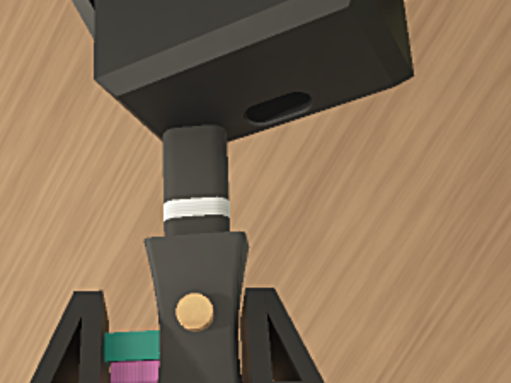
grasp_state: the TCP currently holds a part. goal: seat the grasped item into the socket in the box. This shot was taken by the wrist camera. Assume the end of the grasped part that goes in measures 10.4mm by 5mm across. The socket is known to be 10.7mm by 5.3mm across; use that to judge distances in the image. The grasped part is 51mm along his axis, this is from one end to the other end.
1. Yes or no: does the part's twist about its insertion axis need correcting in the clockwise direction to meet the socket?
No

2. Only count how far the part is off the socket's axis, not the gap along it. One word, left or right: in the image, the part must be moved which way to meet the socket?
right

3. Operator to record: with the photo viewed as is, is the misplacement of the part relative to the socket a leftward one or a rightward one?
Leftward

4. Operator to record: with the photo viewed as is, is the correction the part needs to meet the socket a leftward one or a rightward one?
Rightward

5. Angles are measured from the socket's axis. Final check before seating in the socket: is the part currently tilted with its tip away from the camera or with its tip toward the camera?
It is tilted with its tip 7.6° toward the camera.

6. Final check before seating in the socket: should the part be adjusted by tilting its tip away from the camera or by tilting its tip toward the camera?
It should be adjusted by tilting its tip 7.6° away from the camera.

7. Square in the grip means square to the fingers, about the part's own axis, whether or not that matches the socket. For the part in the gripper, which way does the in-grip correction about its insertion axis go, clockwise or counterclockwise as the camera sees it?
clockwise

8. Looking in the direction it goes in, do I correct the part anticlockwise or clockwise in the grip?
clockwise

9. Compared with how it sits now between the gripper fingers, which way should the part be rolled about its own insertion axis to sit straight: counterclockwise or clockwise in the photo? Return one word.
clockwise

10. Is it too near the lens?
No

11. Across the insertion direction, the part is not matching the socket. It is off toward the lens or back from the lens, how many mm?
Back from the lens, 4 mm.
